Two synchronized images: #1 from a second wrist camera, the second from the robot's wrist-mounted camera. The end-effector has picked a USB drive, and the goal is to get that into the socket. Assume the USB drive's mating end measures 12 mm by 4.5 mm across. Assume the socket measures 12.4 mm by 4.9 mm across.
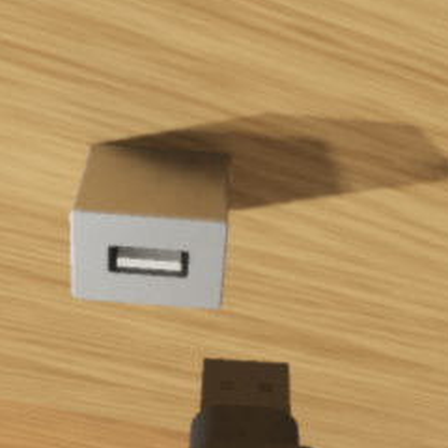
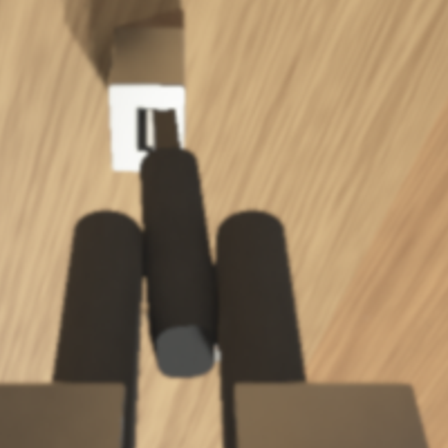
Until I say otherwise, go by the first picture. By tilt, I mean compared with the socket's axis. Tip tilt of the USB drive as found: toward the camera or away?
As found, the tip is tilted 4° toward the camera.
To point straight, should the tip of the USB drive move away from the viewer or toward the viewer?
away
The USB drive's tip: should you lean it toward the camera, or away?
away
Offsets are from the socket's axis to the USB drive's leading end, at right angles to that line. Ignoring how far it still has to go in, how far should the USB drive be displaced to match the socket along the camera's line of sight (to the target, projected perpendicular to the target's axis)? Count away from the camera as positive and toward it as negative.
-3.8 mm
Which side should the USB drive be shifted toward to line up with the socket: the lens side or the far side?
the lens side
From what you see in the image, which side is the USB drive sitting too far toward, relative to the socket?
The right
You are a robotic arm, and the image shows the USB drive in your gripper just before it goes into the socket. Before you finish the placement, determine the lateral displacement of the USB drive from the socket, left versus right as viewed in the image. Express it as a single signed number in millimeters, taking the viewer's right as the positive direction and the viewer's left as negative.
+15.3 mm
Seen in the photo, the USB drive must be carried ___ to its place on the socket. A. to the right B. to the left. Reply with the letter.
B
